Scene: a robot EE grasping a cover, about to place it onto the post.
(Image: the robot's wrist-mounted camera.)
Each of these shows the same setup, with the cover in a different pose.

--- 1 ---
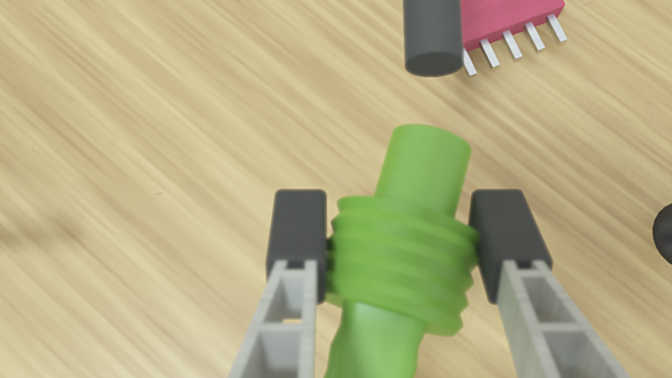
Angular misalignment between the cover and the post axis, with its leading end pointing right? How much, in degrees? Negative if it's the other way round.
16.5

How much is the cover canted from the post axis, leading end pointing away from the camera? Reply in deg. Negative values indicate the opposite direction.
2.6

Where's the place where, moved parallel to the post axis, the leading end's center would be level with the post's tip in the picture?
(429, 80)

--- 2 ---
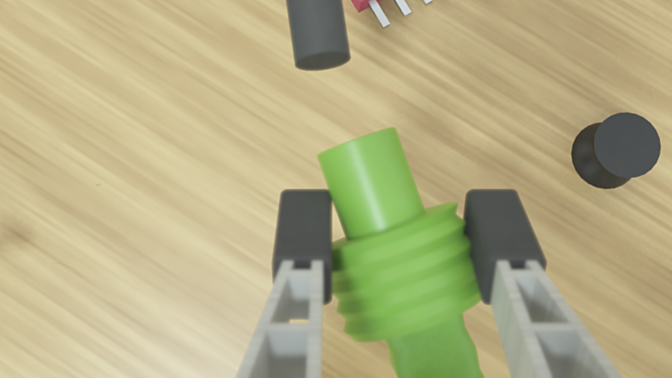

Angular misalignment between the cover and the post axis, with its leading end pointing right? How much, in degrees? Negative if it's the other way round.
-11.2

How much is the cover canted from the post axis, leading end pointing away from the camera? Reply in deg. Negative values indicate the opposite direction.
-7.9

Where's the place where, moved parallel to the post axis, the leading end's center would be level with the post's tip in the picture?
(342, 52)

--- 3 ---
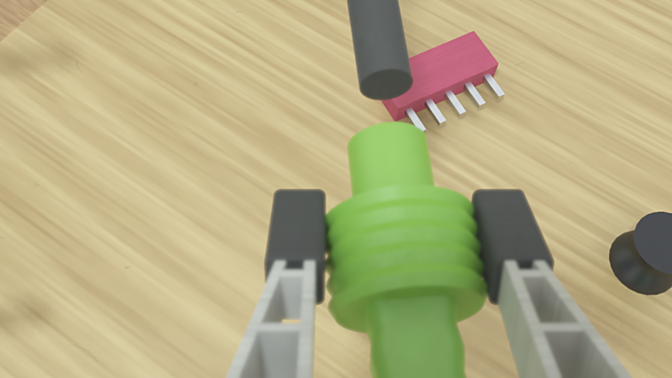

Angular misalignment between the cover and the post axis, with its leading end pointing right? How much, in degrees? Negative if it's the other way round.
1.1

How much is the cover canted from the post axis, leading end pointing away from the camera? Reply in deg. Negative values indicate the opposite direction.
2.3

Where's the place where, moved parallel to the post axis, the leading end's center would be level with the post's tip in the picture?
(378, 88)

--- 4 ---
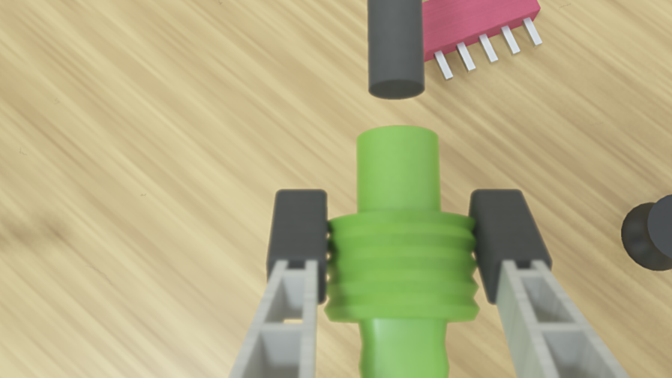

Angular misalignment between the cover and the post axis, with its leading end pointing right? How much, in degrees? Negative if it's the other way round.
-0.1

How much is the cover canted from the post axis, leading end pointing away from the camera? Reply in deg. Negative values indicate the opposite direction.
0.2

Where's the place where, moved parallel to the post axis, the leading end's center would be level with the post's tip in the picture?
(396, 89)

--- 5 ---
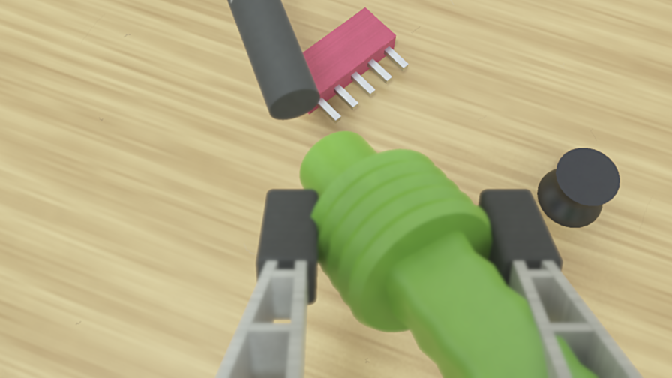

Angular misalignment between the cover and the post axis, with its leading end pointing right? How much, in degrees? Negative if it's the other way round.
-12.6

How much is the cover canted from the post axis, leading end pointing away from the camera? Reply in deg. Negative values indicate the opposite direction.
23.3

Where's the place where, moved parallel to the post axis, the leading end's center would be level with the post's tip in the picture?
(311, 106)

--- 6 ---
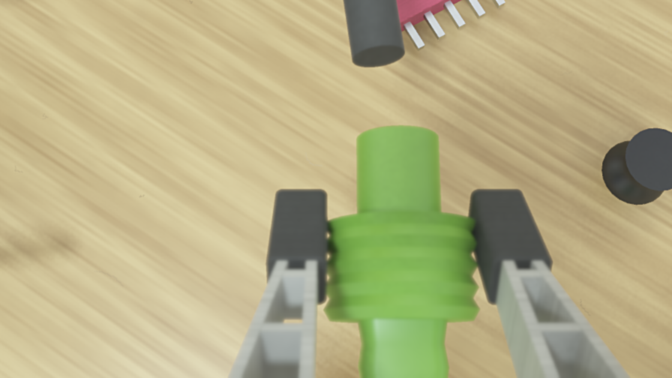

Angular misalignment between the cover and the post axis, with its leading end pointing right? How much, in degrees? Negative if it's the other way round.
7.5

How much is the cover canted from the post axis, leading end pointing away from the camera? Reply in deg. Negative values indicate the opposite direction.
1.3

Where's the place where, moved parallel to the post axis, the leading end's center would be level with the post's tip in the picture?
(382, 43)

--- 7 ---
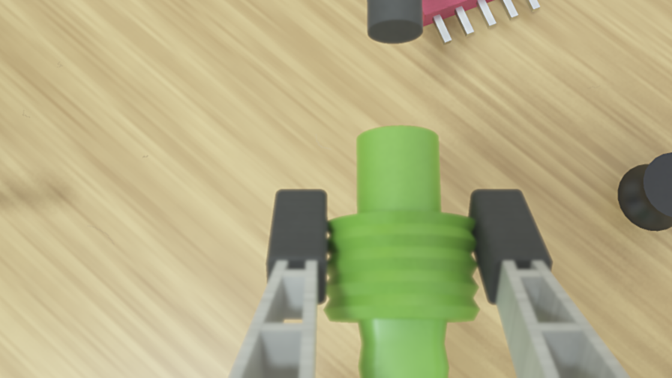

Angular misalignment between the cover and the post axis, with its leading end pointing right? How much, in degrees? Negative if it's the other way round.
0.0

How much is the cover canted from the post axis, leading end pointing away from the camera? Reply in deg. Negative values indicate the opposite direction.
0.0

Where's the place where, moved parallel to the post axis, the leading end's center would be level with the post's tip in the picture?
(395, 32)

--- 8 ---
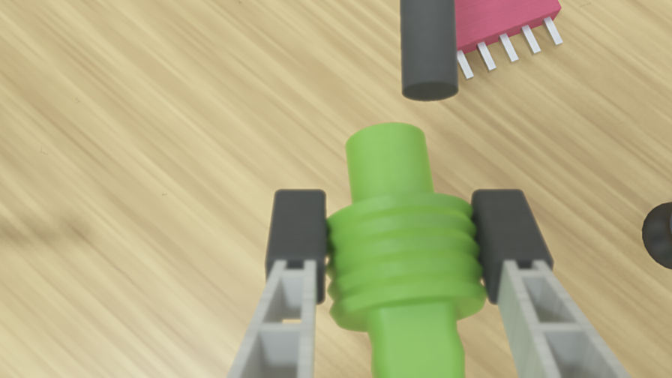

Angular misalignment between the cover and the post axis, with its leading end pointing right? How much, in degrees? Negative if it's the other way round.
-6.8

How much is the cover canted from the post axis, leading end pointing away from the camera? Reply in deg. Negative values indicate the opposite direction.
9.9

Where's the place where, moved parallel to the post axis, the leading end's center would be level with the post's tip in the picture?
(384, 95)
